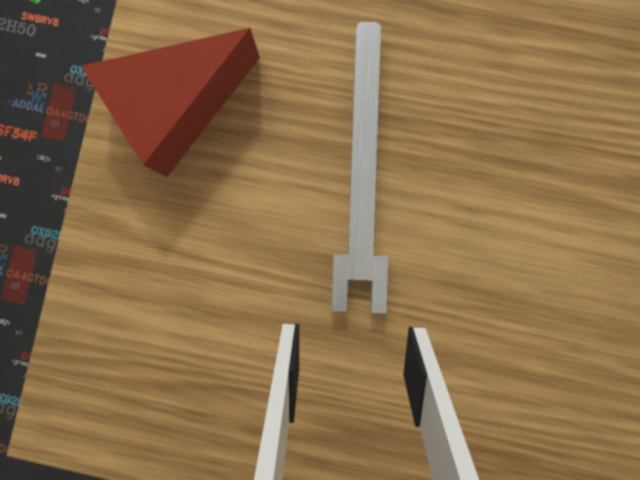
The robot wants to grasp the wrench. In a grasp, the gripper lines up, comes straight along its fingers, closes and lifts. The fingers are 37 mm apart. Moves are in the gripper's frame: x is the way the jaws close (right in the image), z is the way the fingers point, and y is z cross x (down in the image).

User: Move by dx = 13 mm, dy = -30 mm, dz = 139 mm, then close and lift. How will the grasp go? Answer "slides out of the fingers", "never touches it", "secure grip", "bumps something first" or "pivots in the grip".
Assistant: secure grip

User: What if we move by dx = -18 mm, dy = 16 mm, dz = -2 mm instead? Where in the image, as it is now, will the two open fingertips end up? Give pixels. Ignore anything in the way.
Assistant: [248, 386] and [351, 390]

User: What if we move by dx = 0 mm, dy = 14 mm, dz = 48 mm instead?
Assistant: [306, 309] and [386, 312]

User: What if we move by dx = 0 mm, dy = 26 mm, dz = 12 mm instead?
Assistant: [301, 384] and [394, 387]

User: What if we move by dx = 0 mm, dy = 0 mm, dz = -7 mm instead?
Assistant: [297, 361] and [409, 364]
